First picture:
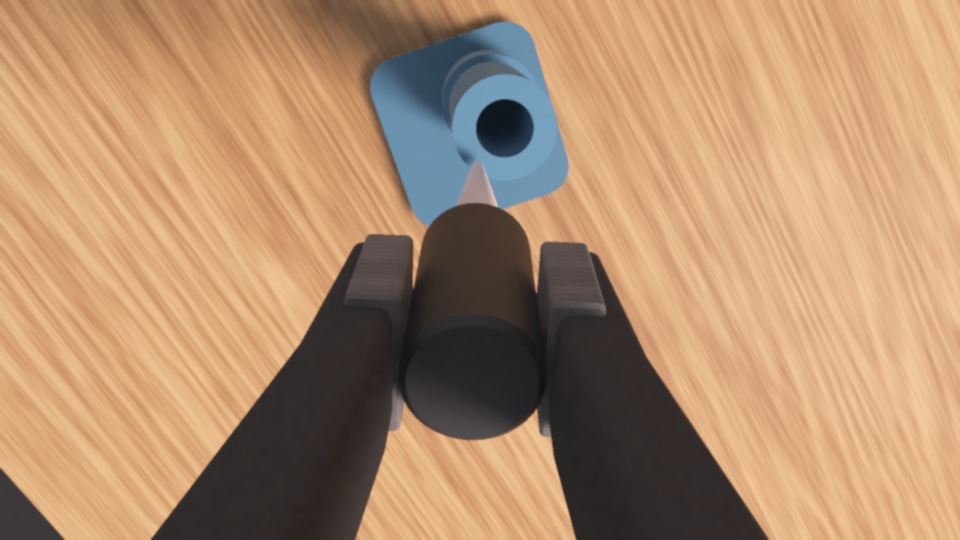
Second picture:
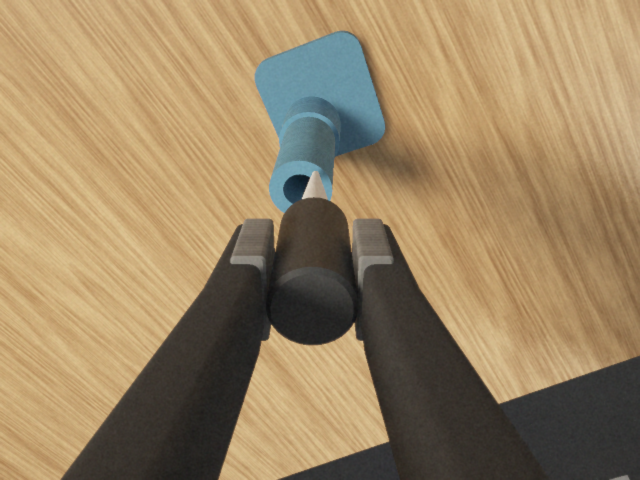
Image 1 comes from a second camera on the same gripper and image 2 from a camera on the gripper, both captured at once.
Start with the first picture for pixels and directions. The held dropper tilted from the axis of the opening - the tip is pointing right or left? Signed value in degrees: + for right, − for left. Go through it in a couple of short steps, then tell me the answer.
Tip at (477, 165)
50 mm back along its center line: (475, 259)
If it were straight, that would be at (492, 222)
The difference has a component of 16.7 px left
At about 6.23 px/mm, that's 16.7 / 6.23 = 2.7 mm
Its back end leans asin(2.7 / 50) = 3° that way, so its tip points right
Final answer: 3
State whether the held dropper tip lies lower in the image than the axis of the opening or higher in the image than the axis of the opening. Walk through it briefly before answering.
Tip at (477, 165), opening at (504, 128)
Gap along the axis ≈ 3.0 mm
Pushed straight in, it lands at (477, 163)
Its miss has a component of 34.7 px down in the image
Scale that way ≈ 4.54 px/mm
Offset = 34.7 / 4.54 = 7.6 mm
Final answer: lower
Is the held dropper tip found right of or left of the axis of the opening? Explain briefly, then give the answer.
Tip at (477, 165), opening at (504, 128)
Gap along the axis ≈ 3.0 mm
Pushed straight in, it lands at (477, 163)
Its miss has a component of 27.5 px left
Scale that way ≈ 4.53 px/mm
Offset = 27.5 / 4.53 = 6.1 mm
Final answer: left
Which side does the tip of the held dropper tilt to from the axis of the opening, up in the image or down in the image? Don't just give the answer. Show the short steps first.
Tip at (477, 165)
50 mm back along its center line: (475, 259)
If it were straight, that would be at (492, 222)
The difference has a component of 36.7 px down in the image
At about 6.01 px/mm, that's 36.7 / 6.01 = 6.1 mm
Its back end leans asin(6.1 / 50) = 7° that way, so its tip points up in the image
Final answer: up
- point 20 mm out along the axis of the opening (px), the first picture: (512, 142)
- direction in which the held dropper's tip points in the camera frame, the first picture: [0.00, -0.42, 0.91]
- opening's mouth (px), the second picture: (300, 190)
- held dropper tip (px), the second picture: (315, 174)
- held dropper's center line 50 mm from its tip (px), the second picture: (314, 232)
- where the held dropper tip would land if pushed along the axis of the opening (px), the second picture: (316, 170)
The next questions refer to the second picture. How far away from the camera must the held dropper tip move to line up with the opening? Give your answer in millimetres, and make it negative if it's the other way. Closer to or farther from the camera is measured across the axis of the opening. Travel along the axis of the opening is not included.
8.7
